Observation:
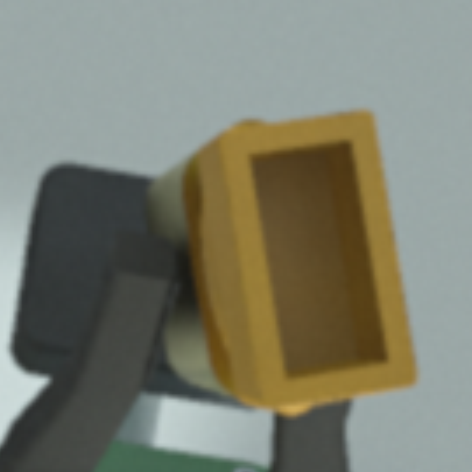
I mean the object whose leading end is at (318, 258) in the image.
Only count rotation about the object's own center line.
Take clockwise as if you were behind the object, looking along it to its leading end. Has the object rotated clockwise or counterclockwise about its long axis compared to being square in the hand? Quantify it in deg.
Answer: clockwise, 19 deg

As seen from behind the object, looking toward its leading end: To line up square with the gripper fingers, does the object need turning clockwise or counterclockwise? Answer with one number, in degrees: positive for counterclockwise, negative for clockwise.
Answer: 19

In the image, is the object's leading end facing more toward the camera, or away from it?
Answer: toward
